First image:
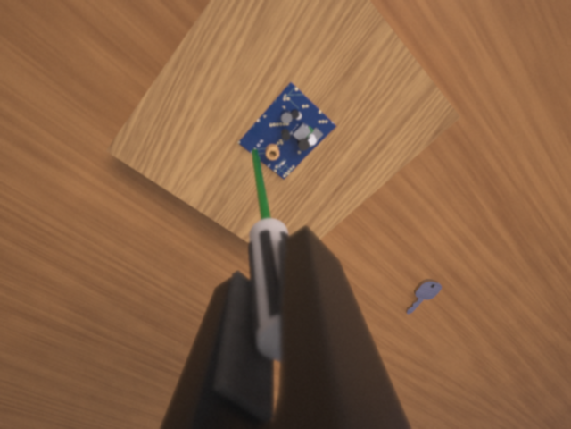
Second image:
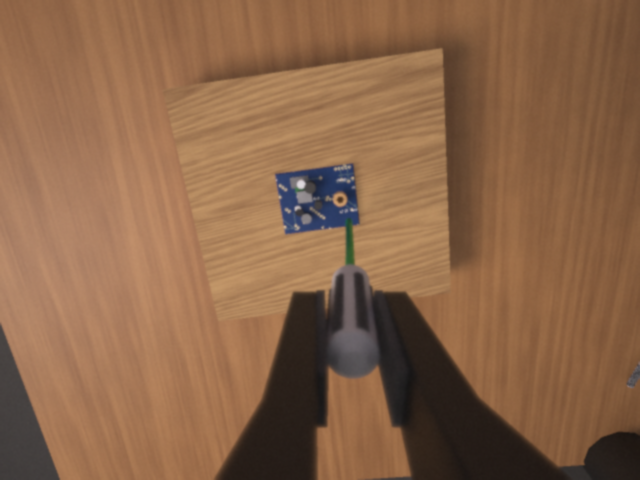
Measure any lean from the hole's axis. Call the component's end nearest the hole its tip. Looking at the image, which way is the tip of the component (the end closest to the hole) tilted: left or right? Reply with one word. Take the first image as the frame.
left

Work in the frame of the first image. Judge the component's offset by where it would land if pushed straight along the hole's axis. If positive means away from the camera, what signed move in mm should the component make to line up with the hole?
+5.4 mm

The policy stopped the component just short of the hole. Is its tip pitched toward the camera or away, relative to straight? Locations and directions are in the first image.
Its tip is pitched away from the camera.

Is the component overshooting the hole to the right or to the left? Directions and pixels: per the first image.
left

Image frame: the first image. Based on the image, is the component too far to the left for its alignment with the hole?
Yes

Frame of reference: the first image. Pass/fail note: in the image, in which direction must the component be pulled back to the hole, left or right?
Right
